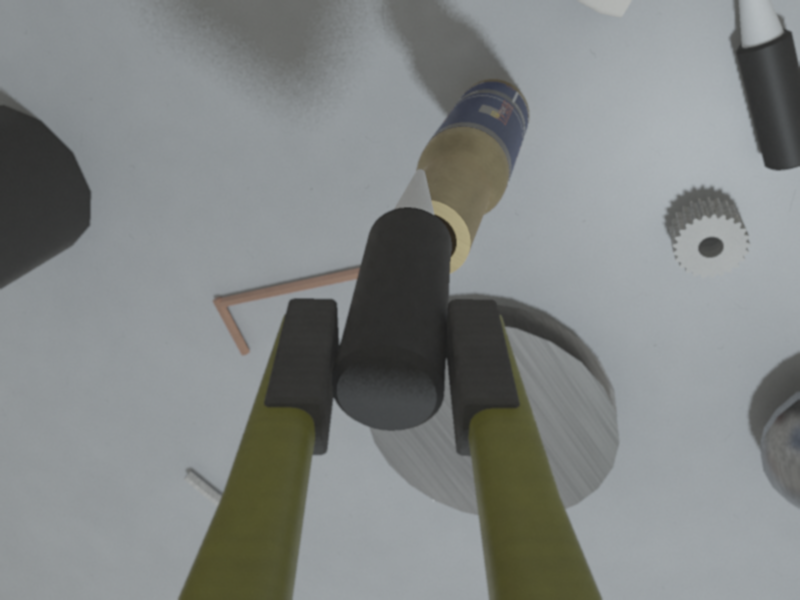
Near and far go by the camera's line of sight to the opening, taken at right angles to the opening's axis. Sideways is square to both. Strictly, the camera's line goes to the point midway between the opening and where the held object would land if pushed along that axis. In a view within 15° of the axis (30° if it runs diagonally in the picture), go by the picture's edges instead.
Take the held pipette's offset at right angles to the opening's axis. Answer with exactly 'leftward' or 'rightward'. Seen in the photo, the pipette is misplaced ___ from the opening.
leftward

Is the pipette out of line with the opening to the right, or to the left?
left

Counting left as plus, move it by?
-9 mm

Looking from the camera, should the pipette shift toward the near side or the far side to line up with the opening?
Far side

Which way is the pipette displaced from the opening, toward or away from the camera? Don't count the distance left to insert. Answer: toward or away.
toward

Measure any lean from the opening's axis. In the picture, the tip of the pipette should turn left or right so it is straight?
right

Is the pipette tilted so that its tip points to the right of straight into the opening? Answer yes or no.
no
